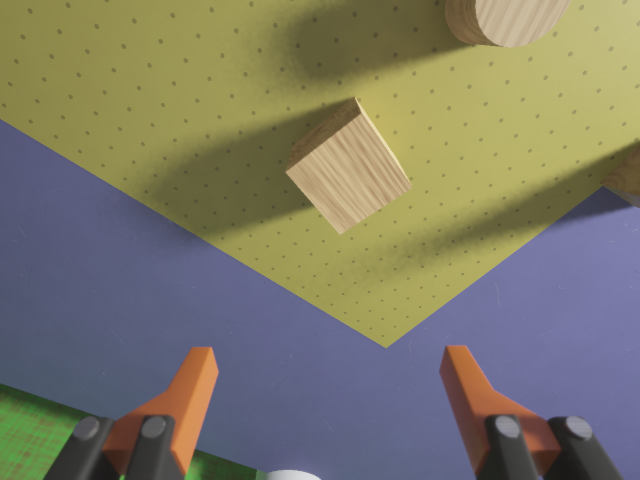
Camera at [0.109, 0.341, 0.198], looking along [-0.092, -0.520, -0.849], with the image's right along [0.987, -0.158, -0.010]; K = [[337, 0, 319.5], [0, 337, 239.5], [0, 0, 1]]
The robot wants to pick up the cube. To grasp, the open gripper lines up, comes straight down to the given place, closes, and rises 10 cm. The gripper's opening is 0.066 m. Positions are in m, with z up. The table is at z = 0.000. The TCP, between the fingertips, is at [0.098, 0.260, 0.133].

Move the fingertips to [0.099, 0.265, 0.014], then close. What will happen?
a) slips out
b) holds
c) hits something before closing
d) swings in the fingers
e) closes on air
c

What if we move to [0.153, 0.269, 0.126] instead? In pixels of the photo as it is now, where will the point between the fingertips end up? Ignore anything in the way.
[516, 301]

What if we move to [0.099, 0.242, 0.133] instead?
[338, 398]

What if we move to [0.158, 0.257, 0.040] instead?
[442, 201]

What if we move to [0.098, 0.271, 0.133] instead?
[320, 335]

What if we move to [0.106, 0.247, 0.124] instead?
[356, 359]

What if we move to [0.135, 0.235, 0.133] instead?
[453, 400]

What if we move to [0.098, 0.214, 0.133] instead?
[346, 444]

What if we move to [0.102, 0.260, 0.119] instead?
[340, 321]
